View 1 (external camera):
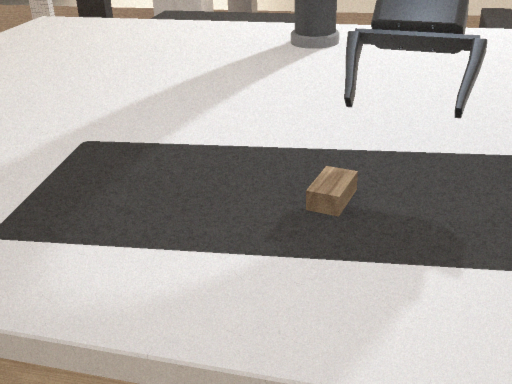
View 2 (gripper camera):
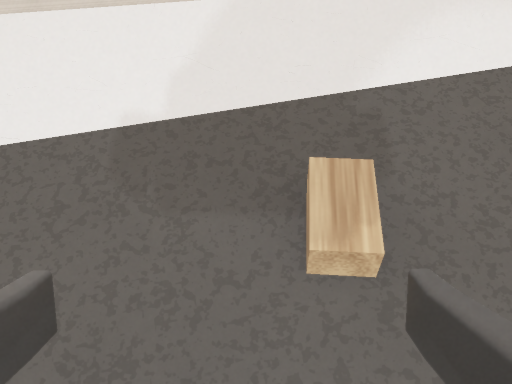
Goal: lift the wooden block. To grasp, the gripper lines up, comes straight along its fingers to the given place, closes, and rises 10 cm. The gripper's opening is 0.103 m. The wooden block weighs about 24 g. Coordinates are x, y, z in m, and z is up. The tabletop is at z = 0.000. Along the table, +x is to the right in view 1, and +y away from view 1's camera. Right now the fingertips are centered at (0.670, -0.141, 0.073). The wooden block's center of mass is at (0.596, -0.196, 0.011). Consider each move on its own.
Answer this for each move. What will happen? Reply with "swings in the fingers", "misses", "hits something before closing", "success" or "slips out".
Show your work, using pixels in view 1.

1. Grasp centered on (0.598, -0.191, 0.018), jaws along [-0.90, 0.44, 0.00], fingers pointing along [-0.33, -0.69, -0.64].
Open fingertips: (286, 172) and (386, 190)
Their height above the table: 0.018 m
Way in: clear.
The fingers overlap it by 0.017 m from their tips.
Width at the pads: 0.032 m
Once gripped, the pads press on it head-on.
Weight: about 24 g
Center of mass: (332, 190)
The pads can hold that.
Answer: success

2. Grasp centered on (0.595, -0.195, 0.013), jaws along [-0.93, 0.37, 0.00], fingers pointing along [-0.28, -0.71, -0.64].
Open fingertips: (282, 180) and (384, 195)
Their height above the table: 0.013 m
Way in: clear.
The fingers overlap it by 0.025 m from their tips.
Width at the pads: 0.033 m
Once gripped, the pads press on it head-on.
Weight: about 24 g
Center of mass: (332, 190)
The pads can hold that.
Answer: success

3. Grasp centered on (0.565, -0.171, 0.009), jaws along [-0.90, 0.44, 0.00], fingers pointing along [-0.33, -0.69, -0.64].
Open fingertips: (254, 172) and (348, 189)
Their height above the table: 0.009 m
Way in: a finger hits the wooden block at (357, 171).
Answer: hits something before closing

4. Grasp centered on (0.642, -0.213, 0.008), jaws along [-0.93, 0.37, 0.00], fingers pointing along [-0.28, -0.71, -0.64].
Open fingertips: (330, 191) and (437, 207)
Their height above the table: 0.008 m
Way in: a finger hits the wooden block at (331, 166).
Answer: hits something before closing

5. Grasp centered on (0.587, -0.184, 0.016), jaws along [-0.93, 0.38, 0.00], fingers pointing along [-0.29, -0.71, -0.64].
Open fingertips: (273, 172) and (373, 187)
Their height above the table: 0.016 m
Way in: clear.
The fingers overlap it by 0.020 m from their tips.
Width at the pads: 0.035 m
Once gripped, the pads press on it head-on.
Weight: about 24 g
Center of mass: (332, 190)
The pads can hold that.
Answer: success

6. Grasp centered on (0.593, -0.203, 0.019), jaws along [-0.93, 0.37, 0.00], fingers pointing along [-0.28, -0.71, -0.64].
Open fingertips: (280, 178) and (384, 194)
Their height above the table: 0.019 m
Way in: clear.
The fingers overlap it by 0.016 m from their tips.
Width at the pads: 0.033 m
Once gripped, the pads press on it head-on.
Weight: about 24 g
Center of mass: (332, 190)
The pads can hold that.
Answer: success
